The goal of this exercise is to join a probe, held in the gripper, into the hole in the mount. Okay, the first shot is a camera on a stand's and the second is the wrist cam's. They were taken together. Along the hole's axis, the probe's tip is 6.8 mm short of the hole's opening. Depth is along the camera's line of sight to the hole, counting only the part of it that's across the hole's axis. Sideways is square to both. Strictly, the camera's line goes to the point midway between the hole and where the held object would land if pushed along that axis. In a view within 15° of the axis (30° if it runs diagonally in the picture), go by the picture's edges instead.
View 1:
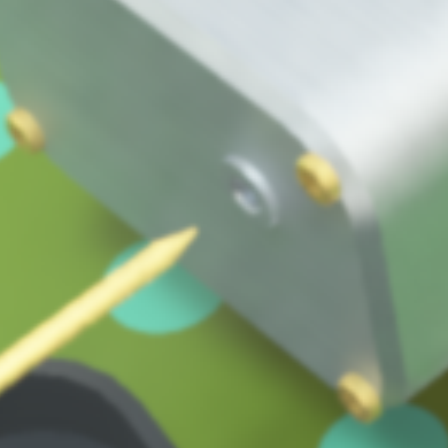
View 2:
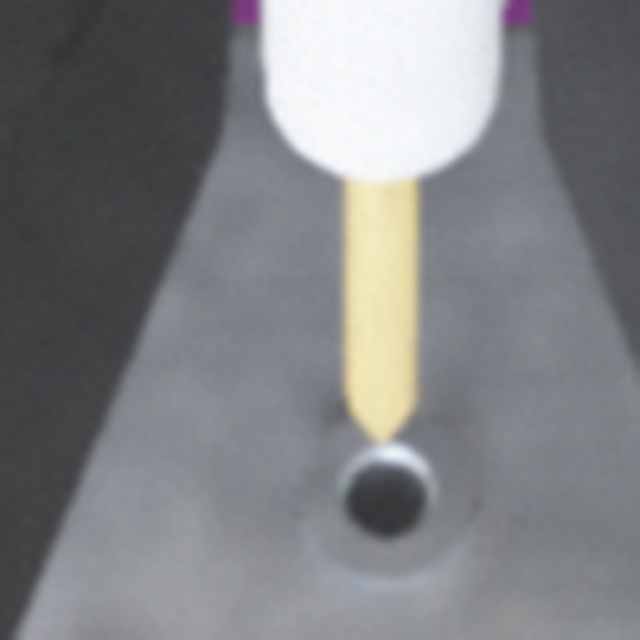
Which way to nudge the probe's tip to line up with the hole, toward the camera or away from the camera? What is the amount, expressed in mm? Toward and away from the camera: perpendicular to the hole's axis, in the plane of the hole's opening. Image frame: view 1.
away, 0.5 mm
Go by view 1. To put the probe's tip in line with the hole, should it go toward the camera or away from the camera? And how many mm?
away, 0.5 mm
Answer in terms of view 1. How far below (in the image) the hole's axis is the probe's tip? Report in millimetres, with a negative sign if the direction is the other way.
-0.1
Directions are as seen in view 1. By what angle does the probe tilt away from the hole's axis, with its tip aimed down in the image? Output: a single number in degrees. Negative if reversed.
0
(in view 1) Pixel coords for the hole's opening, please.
(244, 195)
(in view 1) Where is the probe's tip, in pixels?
(195, 230)
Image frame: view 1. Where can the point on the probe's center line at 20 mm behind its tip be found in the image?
(43, 342)
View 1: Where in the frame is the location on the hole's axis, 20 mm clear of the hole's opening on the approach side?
(94, 305)
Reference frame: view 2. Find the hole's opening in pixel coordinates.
(386, 493)
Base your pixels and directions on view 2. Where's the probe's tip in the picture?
(381, 439)
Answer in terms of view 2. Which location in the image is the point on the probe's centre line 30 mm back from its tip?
(382, 102)
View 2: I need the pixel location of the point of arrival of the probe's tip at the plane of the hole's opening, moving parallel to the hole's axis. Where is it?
(381, 502)
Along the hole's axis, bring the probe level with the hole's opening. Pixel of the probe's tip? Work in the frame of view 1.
(245, 193)
